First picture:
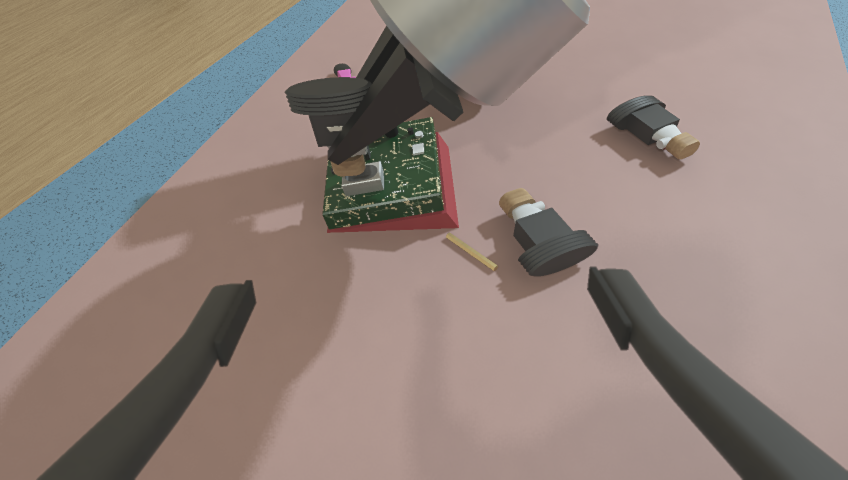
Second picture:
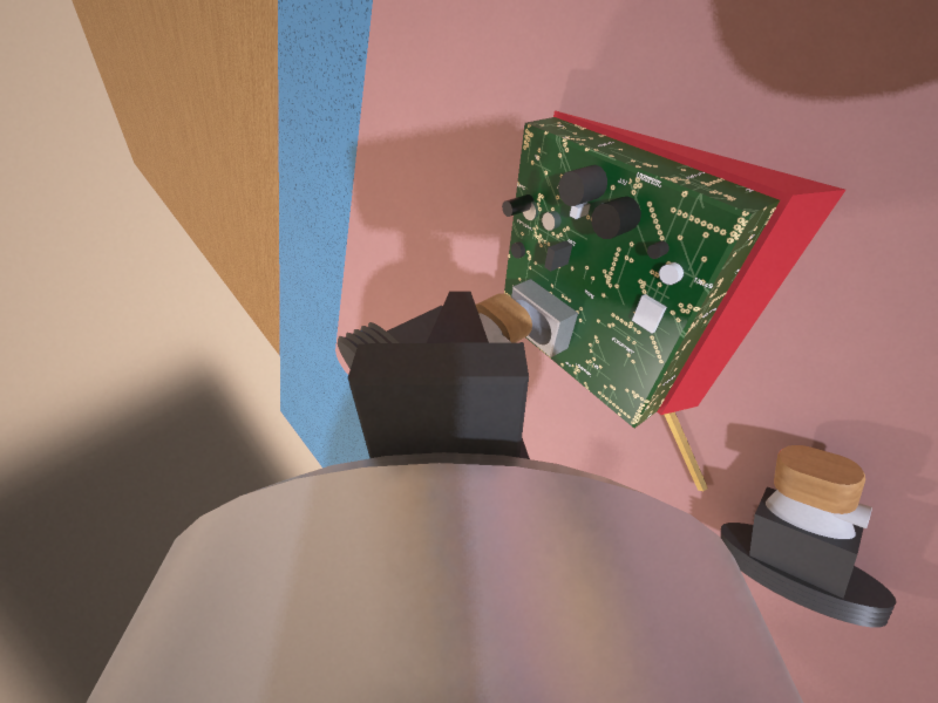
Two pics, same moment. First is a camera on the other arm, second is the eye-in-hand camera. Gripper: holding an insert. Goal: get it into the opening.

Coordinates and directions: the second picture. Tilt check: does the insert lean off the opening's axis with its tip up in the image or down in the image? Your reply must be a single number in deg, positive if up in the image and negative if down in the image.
3
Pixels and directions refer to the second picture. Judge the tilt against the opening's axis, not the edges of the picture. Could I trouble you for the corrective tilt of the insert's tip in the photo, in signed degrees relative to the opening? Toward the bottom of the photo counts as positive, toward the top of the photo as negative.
+3°
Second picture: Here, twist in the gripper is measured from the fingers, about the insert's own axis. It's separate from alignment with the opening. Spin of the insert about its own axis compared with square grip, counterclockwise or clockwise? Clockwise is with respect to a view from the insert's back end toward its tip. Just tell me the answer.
Clockwise
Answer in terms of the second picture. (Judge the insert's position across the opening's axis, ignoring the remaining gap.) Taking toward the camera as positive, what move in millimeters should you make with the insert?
2.6 mm
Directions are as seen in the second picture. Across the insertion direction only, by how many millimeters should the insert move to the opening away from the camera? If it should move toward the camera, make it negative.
-2.6 mm
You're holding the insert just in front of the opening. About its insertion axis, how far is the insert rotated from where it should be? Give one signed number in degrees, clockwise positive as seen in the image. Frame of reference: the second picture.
+5°
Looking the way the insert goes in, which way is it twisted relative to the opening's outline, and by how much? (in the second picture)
Clockwise, 5°
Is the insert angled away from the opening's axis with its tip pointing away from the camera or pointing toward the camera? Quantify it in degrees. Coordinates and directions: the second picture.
3° away
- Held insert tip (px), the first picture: (349, 169)
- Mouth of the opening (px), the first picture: (361, 173)
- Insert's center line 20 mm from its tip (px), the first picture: (341, 138)
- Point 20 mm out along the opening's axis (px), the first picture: (350, 142)
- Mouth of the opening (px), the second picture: (531, 322)
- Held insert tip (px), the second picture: (513, 314)
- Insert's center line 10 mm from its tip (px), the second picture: (489, 327)
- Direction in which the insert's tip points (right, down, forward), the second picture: [0.76, -0.43, 0.49]
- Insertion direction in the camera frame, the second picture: [0.80, -0.39, 0.45]
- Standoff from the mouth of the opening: 2.9 mm
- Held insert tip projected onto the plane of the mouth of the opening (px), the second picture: (520, 310)
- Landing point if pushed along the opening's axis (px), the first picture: (351, 173)
